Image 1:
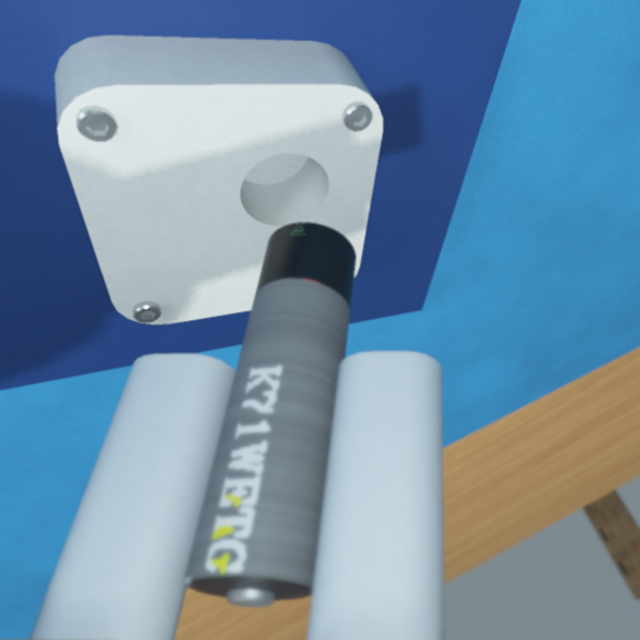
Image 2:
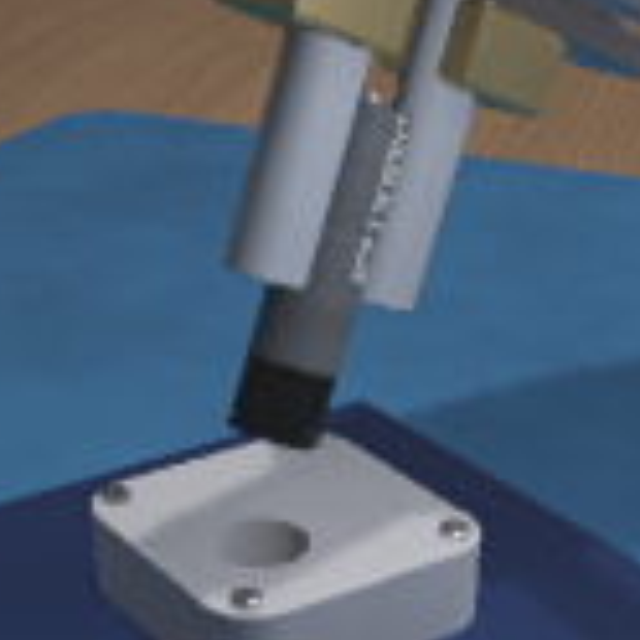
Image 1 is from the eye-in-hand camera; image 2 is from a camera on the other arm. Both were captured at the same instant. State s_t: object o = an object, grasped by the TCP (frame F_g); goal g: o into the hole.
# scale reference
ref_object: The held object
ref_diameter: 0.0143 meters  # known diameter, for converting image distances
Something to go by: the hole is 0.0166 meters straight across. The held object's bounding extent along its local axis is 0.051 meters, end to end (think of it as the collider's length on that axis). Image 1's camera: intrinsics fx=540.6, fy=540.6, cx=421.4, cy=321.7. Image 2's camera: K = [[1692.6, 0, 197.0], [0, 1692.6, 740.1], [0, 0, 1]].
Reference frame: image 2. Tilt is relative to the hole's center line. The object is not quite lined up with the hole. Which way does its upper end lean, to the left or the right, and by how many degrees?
To the right, 17°
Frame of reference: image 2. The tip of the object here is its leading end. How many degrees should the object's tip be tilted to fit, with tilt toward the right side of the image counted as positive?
17°
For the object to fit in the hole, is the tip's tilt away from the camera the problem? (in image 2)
No
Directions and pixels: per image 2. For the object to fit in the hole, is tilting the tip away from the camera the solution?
Yes
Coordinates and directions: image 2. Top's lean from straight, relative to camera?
17° away from the camera.
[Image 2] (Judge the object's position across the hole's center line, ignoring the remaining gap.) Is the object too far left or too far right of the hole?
right
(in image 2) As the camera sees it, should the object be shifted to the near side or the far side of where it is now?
the far side
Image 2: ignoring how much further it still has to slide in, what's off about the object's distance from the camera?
it's too close
